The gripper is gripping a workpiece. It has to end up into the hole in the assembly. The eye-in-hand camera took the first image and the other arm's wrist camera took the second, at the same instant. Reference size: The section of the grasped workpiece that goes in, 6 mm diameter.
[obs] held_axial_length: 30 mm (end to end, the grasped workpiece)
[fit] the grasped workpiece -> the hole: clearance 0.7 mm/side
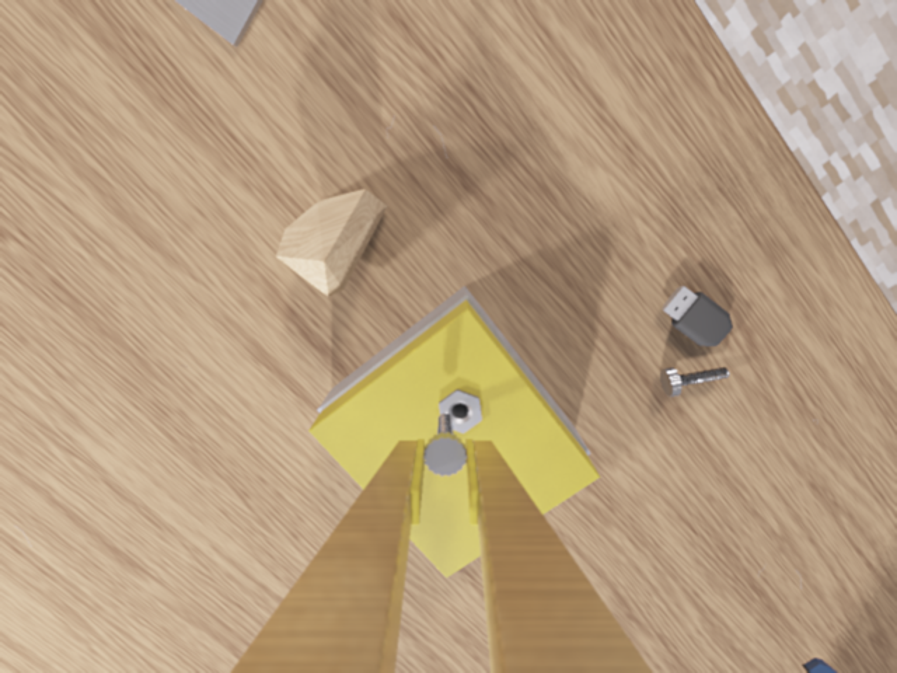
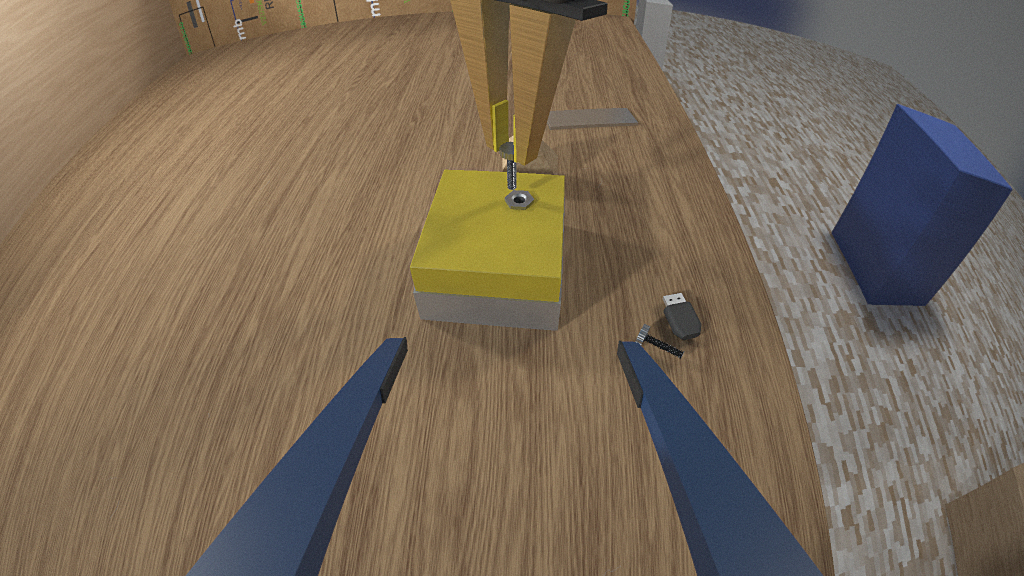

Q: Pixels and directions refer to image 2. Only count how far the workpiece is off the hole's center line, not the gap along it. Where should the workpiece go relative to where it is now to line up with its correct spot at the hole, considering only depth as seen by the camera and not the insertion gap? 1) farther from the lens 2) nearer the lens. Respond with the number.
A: 2
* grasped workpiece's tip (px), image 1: [445, 419]
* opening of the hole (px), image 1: [460, 412]
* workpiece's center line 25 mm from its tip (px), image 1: [445, 450]
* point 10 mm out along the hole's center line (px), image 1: [461, 422]
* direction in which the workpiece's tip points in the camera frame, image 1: [0.00, -0.25, 0.97]
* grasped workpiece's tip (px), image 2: [511, 187]
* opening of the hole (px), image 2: [519, 198]
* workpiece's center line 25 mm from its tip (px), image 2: [511, 154]
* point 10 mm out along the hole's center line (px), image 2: [519, 185]
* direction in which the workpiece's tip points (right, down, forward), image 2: [0.01, 0.64, 0.77]
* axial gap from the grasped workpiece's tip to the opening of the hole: 5.9 mm
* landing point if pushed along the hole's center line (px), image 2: [512, 194]
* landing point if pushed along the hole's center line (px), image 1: [445, 413]
